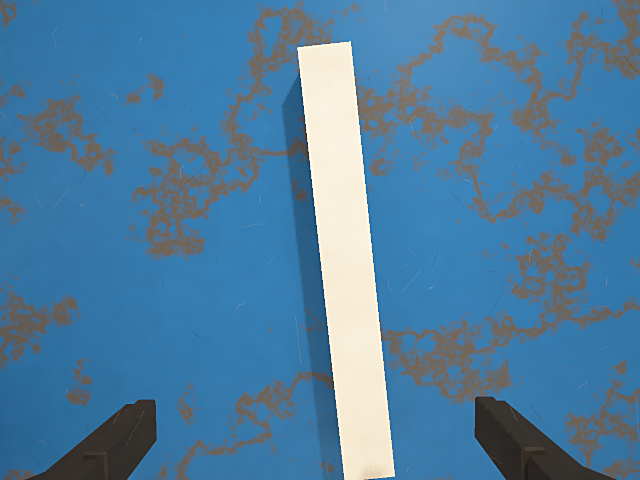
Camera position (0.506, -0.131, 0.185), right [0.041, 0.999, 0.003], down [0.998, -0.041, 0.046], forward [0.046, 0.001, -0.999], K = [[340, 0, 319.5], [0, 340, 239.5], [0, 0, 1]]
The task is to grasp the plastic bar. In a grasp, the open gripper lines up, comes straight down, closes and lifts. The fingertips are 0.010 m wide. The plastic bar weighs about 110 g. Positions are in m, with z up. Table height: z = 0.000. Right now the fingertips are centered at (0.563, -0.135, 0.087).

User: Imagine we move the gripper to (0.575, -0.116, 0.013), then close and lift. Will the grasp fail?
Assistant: No
